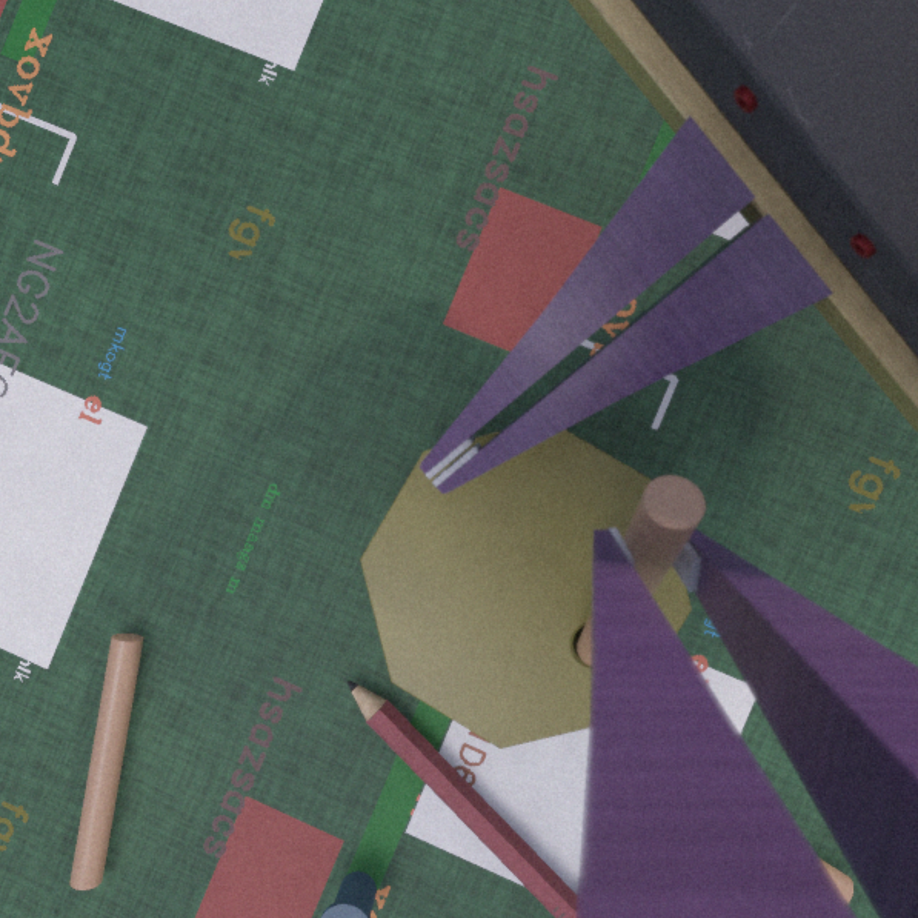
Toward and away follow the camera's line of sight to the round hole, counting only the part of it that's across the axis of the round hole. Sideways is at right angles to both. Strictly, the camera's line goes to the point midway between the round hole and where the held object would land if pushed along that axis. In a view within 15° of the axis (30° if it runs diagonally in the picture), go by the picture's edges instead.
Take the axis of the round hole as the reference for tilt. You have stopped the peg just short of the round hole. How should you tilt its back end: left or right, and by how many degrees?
Left, 16°
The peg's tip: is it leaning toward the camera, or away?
away
